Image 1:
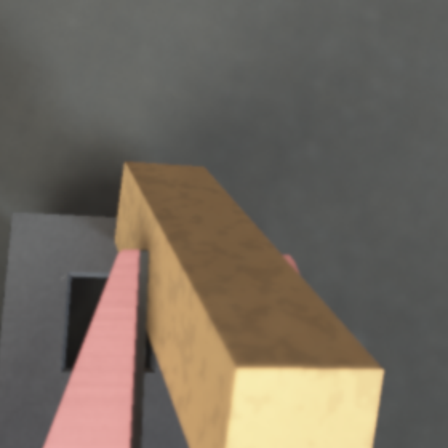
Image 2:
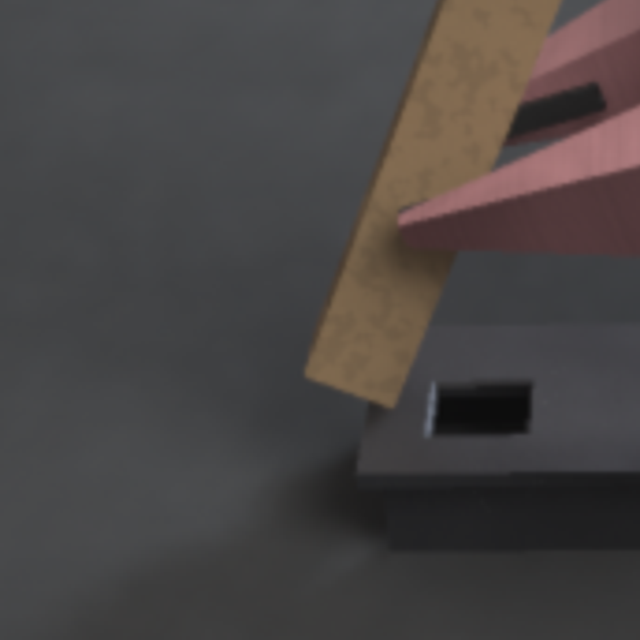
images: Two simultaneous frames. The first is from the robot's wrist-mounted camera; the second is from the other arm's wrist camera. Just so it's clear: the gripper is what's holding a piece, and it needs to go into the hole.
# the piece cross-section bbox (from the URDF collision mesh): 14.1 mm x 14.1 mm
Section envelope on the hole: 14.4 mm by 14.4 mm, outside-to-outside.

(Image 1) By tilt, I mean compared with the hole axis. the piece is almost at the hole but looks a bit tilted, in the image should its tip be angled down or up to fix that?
its tip should be angled down.
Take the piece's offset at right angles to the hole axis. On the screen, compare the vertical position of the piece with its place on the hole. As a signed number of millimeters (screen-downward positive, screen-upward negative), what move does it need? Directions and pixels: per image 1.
+19.5 mm
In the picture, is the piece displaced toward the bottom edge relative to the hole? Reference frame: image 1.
No
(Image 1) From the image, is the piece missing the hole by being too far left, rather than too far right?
No
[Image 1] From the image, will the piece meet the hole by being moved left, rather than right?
Yes
